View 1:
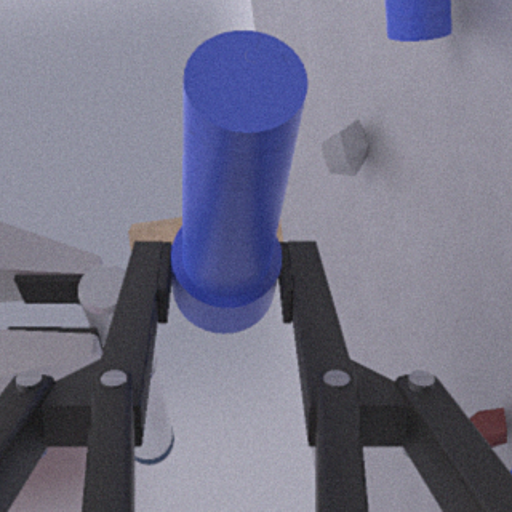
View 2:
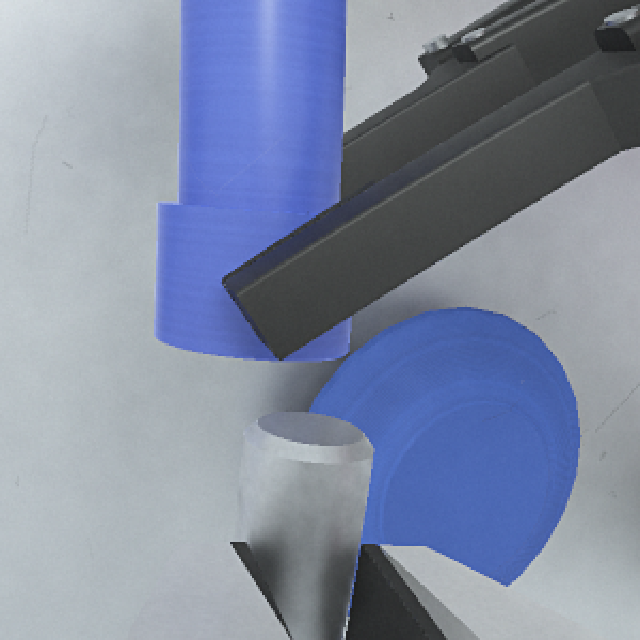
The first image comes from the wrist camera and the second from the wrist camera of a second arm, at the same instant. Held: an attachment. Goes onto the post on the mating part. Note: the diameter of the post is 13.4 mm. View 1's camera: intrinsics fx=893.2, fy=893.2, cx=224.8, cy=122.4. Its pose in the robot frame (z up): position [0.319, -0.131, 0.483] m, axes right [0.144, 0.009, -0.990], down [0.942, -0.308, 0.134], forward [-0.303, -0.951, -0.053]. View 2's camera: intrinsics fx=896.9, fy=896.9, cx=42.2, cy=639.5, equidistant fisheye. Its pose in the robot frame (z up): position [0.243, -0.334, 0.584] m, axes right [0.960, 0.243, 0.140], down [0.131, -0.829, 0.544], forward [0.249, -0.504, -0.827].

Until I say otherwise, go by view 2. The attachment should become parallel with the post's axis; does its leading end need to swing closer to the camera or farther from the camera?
farther
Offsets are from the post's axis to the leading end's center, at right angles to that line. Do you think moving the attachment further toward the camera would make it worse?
No
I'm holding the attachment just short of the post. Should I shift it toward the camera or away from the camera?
I should shift it toward the camera.
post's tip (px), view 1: (104, 287)
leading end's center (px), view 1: (223, 284)
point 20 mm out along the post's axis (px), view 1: (94, 253)
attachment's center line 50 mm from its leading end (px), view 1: (234, 187)
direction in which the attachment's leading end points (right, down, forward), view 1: [-0.04, 0.53, 0.85]
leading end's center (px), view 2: (251, 341)
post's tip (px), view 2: (310, 427)
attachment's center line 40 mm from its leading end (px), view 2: (263, 34)
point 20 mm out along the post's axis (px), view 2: (328, 228)
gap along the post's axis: 2.0 mm
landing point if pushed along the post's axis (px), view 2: (250, 356)
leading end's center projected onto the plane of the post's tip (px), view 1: (223, 287)
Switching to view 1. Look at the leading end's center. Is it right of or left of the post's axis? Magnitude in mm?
right, 28.8 mm
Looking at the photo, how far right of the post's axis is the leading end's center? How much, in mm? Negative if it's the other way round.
28.8
